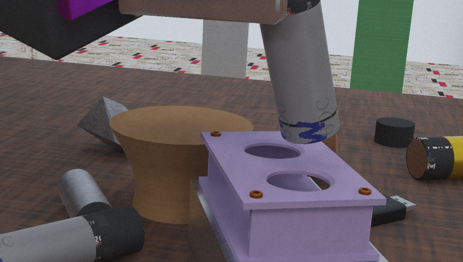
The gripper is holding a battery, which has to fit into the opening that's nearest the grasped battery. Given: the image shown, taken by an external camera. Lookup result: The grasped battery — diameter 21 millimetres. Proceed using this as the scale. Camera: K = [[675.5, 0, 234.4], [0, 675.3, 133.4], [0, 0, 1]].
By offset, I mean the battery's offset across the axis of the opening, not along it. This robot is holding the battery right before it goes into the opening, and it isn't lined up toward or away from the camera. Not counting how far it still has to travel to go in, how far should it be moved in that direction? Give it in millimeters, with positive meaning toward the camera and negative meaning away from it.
+7.4 mm
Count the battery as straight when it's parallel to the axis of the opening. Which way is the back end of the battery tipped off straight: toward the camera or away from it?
The back end is tipped toward the camera.
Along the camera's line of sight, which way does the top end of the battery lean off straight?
Toward the camera
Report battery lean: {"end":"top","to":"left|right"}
{"end":"top","to":"left"}
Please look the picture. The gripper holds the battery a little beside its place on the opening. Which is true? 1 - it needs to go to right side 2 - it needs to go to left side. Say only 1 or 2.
2
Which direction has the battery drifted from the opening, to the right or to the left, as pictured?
It has drifted to the right.
